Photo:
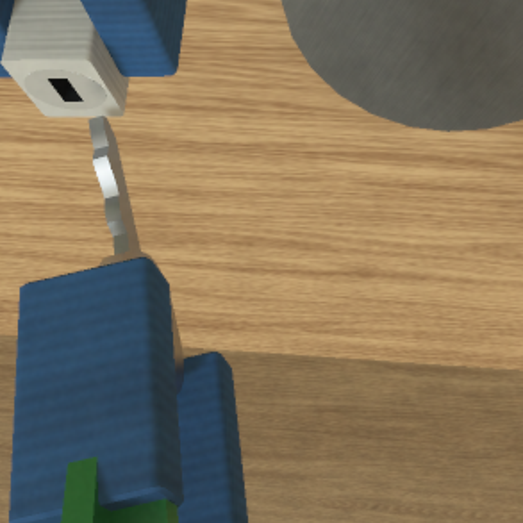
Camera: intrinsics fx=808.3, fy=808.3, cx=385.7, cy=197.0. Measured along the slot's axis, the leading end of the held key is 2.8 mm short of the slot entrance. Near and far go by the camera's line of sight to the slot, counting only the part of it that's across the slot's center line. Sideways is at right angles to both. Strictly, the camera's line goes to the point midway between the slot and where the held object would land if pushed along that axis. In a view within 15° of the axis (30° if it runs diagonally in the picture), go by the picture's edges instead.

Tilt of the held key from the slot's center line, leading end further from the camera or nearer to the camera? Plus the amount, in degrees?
Nearer, 9 degrees
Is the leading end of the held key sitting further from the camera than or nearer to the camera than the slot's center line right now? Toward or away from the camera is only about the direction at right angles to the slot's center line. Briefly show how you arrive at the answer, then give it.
Leading end at (97, 118), slot at (65, 90)
Gap along the axis ≈ 2.8 mm
Pushed straight in, it lands at (100, 103)
Its miss has a component of 6.3 px further from the camera
Scale that way ≈ 3.04 px/mm
Offset = 6.3 / 3.04 = 2.1 mm
Answer: Further
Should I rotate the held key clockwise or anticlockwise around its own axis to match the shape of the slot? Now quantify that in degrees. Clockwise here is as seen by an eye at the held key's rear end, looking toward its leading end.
Clockwise, 4 degrees
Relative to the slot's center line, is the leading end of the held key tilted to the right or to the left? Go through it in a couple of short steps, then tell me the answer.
Leading end at (97, 118)
20 mm back along its center line: (124, 241)
If it were straight, that would be at (78, 238)
The difference has a component of 47.1 px to the right
At about 7.01 px/mm, that's 47.1 / 7.01 = 6.7 mm
Its rear end leans asin(6.7 / 20) = 20° that way, so its leading end points to the left
Answer: Left
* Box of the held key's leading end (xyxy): [88, 115, 107, 121]
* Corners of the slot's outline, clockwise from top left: (47, 78), (67, 78), (83, 101), (64, 101)
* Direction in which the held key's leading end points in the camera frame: [-0.25, -0.96, 0.13]
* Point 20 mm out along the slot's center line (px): (44, 210)
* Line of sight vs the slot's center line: 61 degrees
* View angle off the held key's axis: 73 degrees
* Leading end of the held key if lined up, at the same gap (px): (63, 105)
